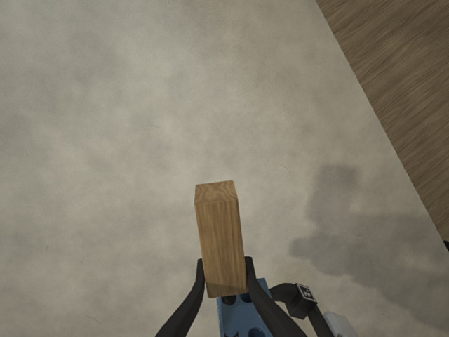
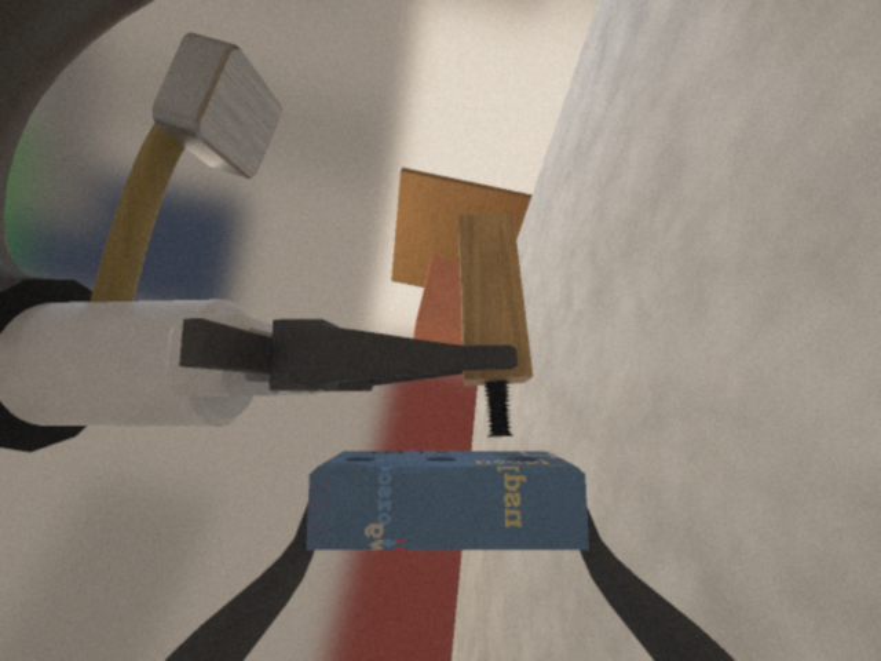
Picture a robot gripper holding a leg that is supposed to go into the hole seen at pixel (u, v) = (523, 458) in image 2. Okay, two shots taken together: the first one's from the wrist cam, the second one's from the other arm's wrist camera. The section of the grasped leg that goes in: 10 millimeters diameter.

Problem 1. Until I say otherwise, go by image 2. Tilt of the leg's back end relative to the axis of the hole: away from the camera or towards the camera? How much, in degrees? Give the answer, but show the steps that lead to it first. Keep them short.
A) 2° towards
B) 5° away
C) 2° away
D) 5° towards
If it were straight, the leg would be seen about 84° from end-on
It's seen about 89° from end-on
Its back end leans 89 - 84 = 5° away from the camera, so its leading end points towards the camera
=> B

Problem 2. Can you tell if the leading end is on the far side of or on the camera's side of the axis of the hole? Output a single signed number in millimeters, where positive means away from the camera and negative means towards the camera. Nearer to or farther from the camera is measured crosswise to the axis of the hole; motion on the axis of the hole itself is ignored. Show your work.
Image 2: leading end at [500, 436], hole at [523, 458]
Image 1: leading end at [228, 299], hole at [247, 295]
Let g be the gap along the axis, d the offset away from image 2's camera, and s the offset to the right in image 2
s ≈ -7.6 mm
In image 2 it looks 7.5 mm out along the axis: 0.99 g + 0.14 d = 7.5
In image 1 it looks -12.3 mm across the axis (right is positive): -1.0 d - 0.08 s = -12.3
Solving: g = 5.8 mm, d = 12.9 mm
=> +12.9

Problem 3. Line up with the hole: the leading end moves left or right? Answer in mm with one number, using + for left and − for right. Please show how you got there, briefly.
Leading end at [500, 436], hole at [523, 458]
Gap along the axis ≈ 5.7 mm
Pushed straight in, it lands at [500, 452]
Its miss has a component of 22.3 px left
Scale that way ≈ 2.93 px/mm
Offset = 22.3 / 2.93 = 7.6 mm
=> -7.6

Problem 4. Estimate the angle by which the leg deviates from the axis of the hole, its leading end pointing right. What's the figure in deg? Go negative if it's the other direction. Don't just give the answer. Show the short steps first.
Leading end at [500, 436]
50 mm back along its center line: [490, 304]
If it were straight, that would be at [497, 302]
The difference has a component of 7.5 px left
At about 2.61 px/mm, that's 7.5 / 2.61 = 2.9 mm
Its back end leans asin(2.9 / 50) = 3° that way, so its leading end points right
=> +3

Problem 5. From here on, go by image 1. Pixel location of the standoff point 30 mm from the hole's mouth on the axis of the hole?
[248, 262]

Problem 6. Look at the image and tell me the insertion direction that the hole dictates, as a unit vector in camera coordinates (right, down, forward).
[0.02, 0.93, 0.36]

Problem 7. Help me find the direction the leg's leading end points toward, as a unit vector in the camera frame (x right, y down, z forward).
[0.09, 0.91, 0.40]

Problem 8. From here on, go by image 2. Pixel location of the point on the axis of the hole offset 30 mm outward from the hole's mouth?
[520, 367]

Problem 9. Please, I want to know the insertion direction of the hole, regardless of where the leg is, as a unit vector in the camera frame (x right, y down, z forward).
[0.00, 0.99, -0.14]

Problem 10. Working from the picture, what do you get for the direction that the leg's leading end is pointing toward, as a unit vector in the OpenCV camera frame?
[0.05, 0.97, -0.22]

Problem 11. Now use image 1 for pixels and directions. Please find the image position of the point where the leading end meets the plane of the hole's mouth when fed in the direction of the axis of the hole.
[229, 305]

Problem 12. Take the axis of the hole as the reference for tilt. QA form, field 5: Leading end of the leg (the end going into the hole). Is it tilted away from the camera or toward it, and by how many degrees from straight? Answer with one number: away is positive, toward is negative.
3°

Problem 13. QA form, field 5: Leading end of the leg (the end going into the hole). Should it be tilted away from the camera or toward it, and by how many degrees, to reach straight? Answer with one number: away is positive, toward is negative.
-3°
